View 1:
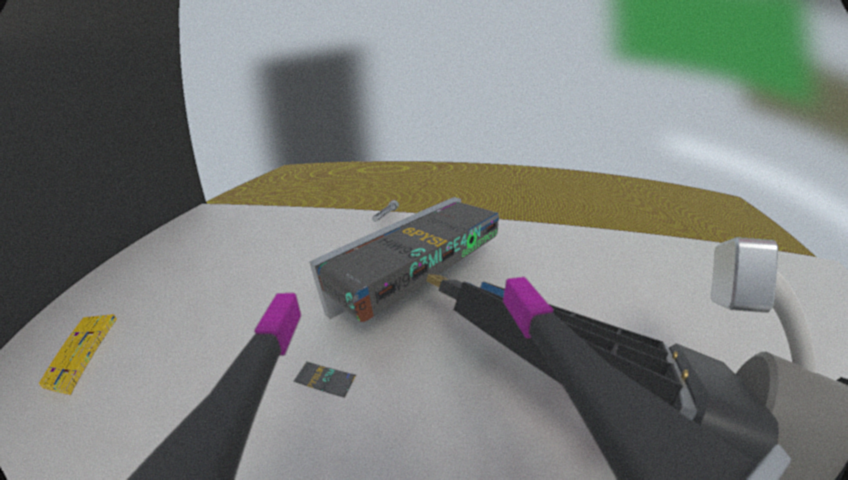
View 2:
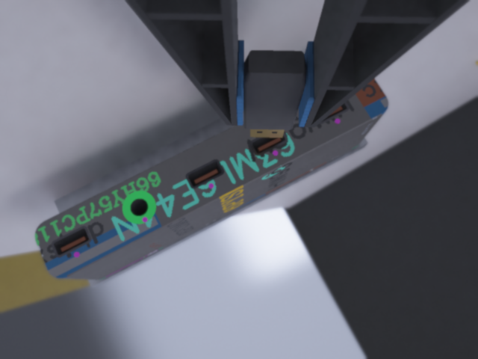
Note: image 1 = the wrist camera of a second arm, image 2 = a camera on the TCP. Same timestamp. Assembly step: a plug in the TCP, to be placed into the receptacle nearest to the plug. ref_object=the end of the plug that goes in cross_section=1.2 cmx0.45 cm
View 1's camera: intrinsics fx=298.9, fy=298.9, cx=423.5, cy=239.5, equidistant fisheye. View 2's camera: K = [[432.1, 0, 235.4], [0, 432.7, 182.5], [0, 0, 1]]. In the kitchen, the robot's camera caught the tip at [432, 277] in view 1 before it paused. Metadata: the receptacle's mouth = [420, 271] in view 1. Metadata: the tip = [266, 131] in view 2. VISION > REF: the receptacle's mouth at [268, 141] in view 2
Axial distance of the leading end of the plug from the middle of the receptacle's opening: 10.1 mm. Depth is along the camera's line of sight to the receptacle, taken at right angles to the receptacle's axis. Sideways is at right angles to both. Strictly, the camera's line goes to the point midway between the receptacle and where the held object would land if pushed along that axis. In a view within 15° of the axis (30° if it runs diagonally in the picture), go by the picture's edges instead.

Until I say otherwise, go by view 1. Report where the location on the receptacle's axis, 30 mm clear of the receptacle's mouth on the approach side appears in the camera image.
[456, 289]

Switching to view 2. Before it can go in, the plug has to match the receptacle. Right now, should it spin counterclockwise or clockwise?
counterclockwise

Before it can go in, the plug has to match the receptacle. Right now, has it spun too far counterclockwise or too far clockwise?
clockwise

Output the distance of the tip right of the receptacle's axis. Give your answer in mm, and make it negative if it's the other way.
-1

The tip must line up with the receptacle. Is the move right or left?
right

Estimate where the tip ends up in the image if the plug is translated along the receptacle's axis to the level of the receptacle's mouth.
[265, 140]

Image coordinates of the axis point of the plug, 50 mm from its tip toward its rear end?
[276, 64]

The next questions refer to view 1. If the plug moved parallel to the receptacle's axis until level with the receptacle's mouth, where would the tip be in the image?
[421, 272]

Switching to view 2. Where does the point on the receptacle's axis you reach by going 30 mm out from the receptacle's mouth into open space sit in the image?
[273, 111]

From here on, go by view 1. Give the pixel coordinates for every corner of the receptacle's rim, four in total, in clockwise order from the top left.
[412, 272], [426, 264], [427, 270], [413, 279]

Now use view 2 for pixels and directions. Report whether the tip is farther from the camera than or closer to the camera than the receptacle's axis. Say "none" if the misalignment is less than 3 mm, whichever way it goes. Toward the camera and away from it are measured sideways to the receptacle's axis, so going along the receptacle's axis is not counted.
none

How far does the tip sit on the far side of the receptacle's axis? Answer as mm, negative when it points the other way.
0

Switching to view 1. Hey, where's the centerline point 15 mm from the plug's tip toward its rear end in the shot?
[451, 286]
